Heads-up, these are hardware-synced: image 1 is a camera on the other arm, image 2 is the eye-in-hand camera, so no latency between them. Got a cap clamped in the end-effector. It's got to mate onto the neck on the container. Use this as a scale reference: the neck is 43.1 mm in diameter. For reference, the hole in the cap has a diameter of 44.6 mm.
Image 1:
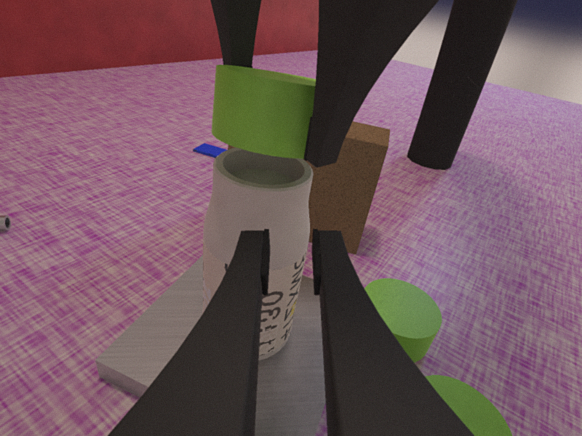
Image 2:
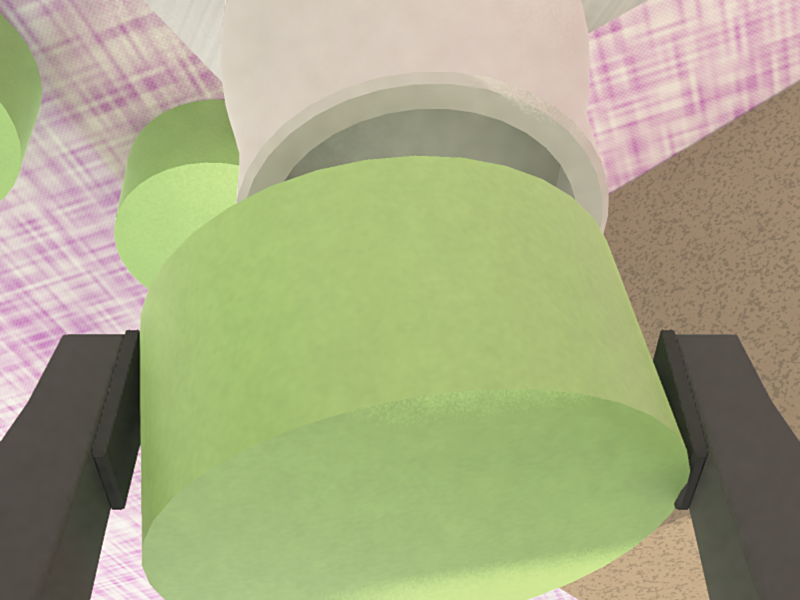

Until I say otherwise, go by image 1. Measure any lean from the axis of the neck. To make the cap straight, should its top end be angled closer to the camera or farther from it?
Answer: It should be angled closer to the camera.

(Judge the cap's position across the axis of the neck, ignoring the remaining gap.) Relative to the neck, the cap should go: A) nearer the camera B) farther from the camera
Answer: B

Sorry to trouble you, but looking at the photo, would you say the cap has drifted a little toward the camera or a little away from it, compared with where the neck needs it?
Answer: toward

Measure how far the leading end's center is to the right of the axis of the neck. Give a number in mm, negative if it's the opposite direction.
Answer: 3.0

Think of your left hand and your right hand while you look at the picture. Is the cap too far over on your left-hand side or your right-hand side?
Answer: It's too far over on the right-hand side.
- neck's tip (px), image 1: (264, 165)
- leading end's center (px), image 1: (274, 140)
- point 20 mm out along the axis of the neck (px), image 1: (269, 119)
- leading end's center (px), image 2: (381, 323)
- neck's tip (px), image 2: (423, 234)
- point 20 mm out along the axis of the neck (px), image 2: (438, 369)
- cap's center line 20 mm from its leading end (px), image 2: (414, 495)
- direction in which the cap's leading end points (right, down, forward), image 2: [-0.16, -0.79, 0.59]
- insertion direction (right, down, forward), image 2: [-0.06, -0.73, 0.68]
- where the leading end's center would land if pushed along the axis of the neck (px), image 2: (376, 236)
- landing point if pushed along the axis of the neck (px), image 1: (270, 170)

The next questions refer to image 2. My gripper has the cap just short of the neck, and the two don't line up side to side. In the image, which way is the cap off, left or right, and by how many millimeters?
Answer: Left, 5.4 mm

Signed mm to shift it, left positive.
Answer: -5.4 mm

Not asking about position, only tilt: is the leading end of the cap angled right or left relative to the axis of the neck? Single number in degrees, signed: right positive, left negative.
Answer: -6

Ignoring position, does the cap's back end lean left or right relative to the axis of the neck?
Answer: right
